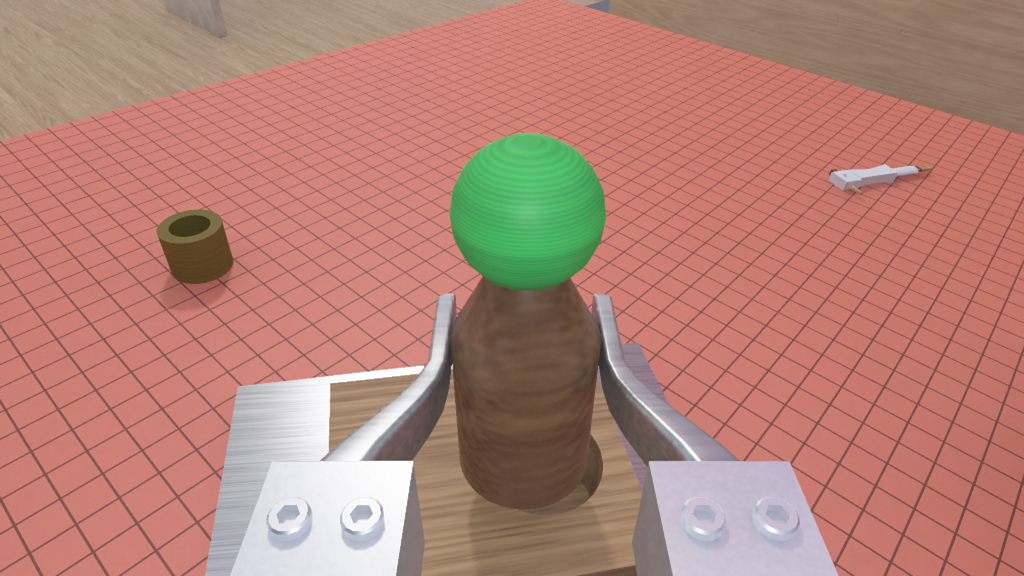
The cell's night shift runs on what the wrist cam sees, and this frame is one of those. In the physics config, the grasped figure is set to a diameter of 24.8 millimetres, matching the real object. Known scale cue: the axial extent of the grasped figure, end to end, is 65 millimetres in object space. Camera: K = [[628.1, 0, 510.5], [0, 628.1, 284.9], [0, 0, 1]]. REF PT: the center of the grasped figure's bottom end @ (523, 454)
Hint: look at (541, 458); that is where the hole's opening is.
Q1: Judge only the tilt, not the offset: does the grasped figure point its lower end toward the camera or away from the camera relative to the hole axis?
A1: toward
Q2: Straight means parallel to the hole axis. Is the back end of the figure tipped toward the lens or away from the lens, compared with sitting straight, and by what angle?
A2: Away from the lens, 2°
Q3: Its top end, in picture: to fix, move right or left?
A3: right
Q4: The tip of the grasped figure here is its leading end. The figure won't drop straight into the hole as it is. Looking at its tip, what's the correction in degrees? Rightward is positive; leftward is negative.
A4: -3°
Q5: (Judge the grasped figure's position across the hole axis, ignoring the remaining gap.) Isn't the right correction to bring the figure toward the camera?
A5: No
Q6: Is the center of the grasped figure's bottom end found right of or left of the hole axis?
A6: left
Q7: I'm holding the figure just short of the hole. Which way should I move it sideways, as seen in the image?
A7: Right.
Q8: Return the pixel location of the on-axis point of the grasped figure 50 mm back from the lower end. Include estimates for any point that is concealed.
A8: (527, 238)
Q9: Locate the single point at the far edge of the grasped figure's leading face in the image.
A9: (529, 408)
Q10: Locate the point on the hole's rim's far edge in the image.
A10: (546, 410)
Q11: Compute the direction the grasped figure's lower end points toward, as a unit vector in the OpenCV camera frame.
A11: [0.00, 0.80, 0.60]
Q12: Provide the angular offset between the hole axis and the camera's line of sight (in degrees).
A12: 36 deg
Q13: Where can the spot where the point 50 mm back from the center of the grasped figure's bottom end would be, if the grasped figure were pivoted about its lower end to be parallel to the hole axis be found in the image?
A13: (544, 247)
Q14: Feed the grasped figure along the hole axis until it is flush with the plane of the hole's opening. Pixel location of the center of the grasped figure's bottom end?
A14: (520, 482)
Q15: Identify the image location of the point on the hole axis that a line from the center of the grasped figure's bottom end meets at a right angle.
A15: (545, 431)
